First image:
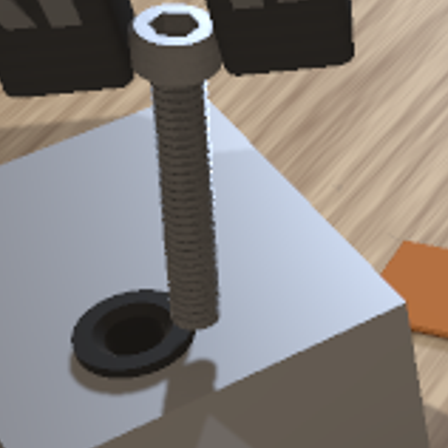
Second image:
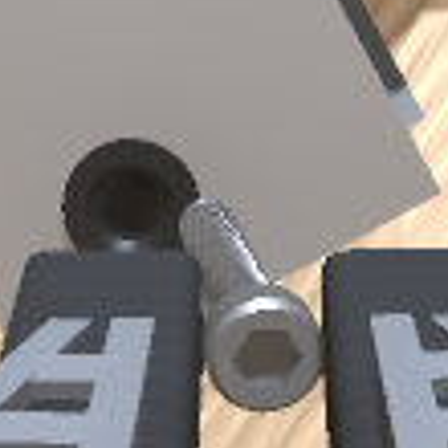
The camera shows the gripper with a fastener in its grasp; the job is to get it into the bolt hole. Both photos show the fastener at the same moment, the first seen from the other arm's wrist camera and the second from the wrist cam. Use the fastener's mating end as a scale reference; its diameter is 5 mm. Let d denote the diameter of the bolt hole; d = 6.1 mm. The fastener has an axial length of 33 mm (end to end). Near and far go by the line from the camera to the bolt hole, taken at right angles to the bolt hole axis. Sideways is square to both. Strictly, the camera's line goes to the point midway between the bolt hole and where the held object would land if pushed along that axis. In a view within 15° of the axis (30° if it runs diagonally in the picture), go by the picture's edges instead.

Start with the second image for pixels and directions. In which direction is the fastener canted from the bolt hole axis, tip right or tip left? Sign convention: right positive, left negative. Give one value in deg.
-9

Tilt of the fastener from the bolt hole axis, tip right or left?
left

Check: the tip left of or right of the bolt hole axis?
right

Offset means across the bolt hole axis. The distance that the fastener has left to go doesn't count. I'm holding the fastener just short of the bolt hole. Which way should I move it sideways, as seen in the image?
Left.

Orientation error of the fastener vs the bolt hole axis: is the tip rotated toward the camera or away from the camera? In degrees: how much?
away, 2°

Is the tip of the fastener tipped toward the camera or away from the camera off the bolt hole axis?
away

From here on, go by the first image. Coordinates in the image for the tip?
(195, 315)

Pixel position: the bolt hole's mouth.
(132, 328)

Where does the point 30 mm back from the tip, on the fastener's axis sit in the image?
(176, 51)

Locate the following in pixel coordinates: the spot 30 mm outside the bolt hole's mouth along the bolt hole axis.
(51, 70)

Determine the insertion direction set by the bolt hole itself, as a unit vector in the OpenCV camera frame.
[0.05, 0.72, 0.70]

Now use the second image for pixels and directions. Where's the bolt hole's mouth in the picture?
(130, 209)

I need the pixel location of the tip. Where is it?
(206, 225)

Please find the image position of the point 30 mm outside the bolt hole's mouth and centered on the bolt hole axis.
(89, 323)

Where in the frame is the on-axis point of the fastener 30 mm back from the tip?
(261, 344)

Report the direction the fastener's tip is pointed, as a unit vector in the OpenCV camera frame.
[-0.16, -0.17, 0.97]

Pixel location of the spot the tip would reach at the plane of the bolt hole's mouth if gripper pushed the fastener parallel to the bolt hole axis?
(207, 220)

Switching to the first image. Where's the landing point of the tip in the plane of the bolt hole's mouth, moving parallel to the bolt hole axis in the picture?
(198, 328)

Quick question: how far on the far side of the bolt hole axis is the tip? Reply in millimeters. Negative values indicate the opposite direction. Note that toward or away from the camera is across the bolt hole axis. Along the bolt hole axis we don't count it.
-2.7

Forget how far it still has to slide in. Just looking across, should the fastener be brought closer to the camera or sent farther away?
farther away

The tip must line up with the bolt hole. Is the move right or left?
left
